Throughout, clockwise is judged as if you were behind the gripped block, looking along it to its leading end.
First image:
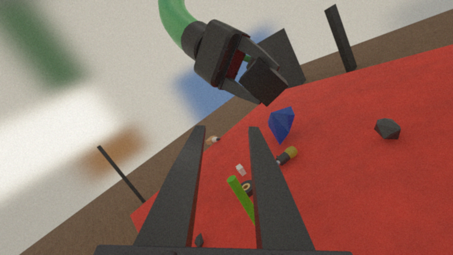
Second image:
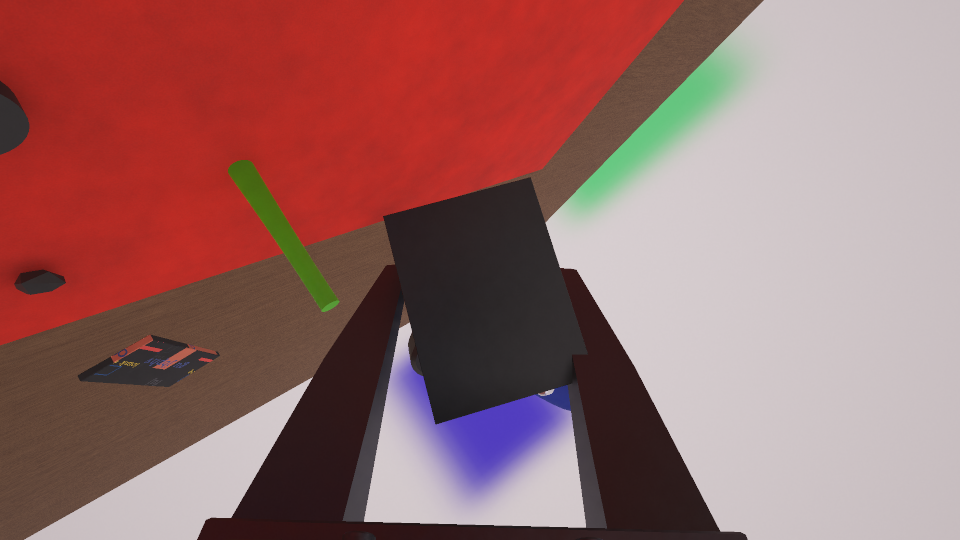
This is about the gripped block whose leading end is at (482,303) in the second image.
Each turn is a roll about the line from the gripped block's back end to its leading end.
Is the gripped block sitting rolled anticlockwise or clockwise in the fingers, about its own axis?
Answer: anticlockwise

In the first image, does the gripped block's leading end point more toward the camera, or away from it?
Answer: toward
